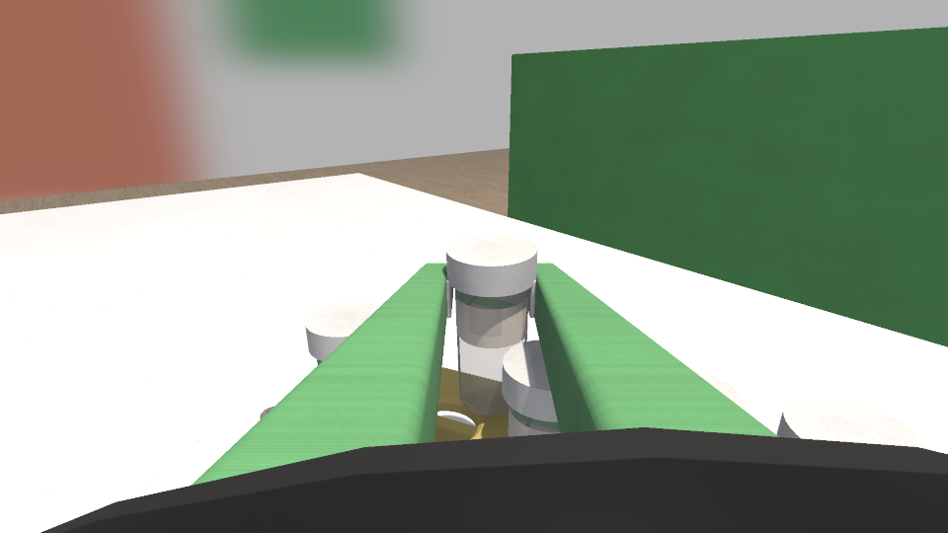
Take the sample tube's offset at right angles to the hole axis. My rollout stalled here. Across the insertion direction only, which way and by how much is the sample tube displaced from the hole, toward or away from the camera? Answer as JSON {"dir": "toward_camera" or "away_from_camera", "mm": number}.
{"dir": "away_from_camera", "mm": 7.2}
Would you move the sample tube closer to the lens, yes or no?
Yes
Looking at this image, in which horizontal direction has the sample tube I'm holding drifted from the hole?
To the right.
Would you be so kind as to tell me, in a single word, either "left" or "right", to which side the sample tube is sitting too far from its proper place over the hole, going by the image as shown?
right
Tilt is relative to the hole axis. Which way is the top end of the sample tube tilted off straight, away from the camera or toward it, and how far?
Toward the camera, 3.4 degrees
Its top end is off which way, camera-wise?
Toward the camera.
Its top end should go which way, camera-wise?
Away from the camera.
